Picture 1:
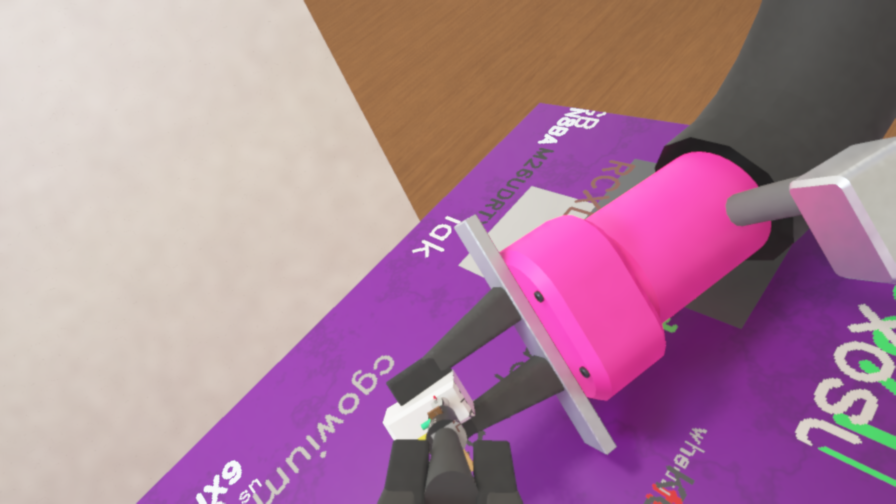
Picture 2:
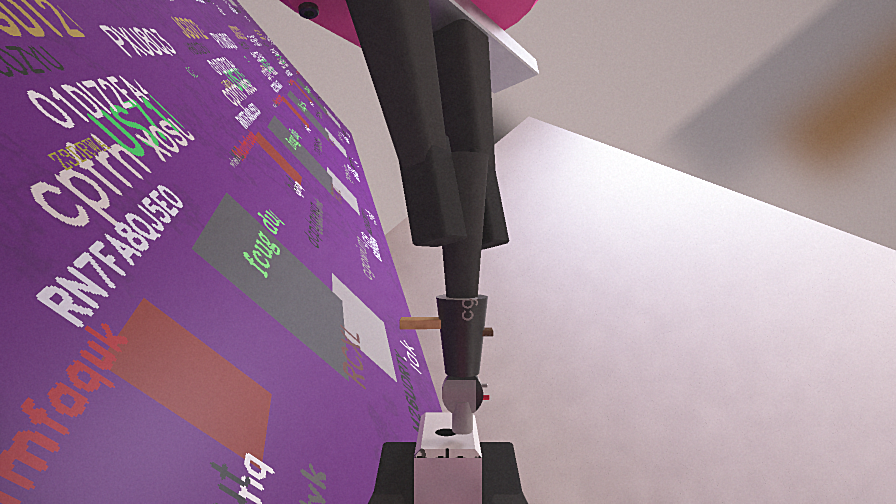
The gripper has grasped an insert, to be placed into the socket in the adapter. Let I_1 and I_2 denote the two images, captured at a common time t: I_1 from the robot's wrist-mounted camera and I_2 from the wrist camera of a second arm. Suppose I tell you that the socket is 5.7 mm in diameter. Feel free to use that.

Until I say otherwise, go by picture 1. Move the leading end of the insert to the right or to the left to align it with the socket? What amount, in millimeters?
2.4 mm left
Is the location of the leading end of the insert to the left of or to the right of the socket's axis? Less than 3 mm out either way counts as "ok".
ok
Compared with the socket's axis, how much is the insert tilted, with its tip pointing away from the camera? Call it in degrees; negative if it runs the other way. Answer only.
1
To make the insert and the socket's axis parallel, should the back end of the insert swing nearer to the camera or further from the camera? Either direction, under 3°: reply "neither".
neither
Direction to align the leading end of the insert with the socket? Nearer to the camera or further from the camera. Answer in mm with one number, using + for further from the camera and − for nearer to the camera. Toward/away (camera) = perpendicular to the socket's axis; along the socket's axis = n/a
6.2
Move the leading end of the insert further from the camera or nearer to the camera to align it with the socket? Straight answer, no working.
Further
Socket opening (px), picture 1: (435, 417)
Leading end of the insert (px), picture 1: (442, 403)
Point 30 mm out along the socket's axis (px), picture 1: (434, 454)
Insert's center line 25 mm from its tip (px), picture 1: (445, 430)
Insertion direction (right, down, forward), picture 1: [-0.01, -0.05, 1.00]
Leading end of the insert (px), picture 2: (462, 430)
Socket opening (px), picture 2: (446, 432)
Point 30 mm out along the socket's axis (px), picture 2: (446, 313)
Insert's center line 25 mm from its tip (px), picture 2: (462, 328)
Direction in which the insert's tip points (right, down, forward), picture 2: [0.00, 1.00, 0.03]
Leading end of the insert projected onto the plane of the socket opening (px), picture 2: (462, 440)
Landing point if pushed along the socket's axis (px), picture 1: (442, 401)
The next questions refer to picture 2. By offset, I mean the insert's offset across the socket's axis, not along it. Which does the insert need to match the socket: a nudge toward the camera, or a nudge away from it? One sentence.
It needs a nudge away from the camera.
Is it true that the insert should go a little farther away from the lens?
Yes
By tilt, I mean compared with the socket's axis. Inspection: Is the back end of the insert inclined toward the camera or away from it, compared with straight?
The back end is inclined 2° toward the camera.
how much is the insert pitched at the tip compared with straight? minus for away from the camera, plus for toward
-2°
